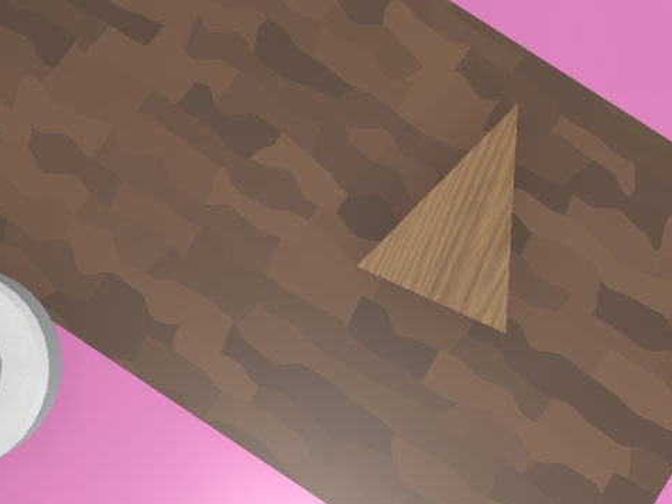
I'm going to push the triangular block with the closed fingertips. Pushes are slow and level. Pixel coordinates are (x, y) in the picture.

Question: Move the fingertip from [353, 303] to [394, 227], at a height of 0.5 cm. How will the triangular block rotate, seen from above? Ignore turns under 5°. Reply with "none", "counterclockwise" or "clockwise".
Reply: clockwise
